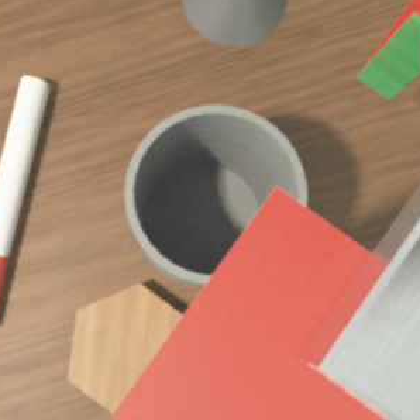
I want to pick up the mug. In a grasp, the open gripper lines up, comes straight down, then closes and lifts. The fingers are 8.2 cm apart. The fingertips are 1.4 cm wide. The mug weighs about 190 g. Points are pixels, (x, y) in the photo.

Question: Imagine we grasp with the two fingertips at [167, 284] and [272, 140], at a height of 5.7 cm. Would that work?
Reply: Yes
